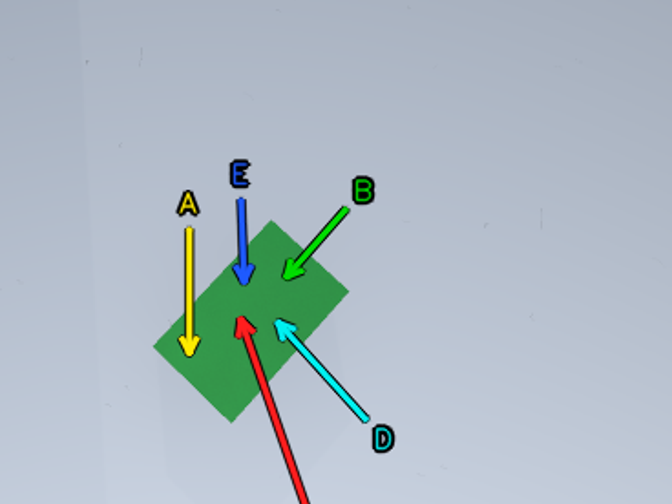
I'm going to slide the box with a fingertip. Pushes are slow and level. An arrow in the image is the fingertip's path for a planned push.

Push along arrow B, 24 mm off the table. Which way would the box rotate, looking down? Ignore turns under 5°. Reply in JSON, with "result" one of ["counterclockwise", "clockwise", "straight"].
{"result": "straight"}
